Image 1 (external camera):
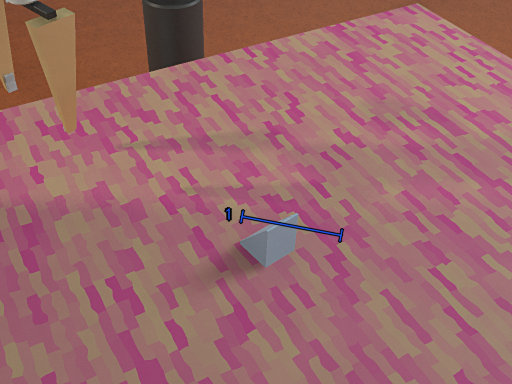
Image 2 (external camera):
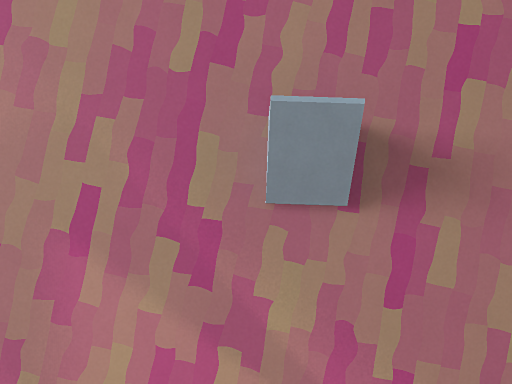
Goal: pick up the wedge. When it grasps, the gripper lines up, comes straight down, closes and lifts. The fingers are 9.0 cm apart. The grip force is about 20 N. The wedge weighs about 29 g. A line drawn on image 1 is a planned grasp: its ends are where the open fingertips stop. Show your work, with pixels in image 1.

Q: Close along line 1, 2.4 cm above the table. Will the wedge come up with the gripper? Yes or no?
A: Open fingertips: (242, 216) and (341, 235)
Way in: clear.
The fingers overlap it by 2.1 cm from their tips.
They meet a corner or a slope.
That's too steep for friction to hold.
Answer: No
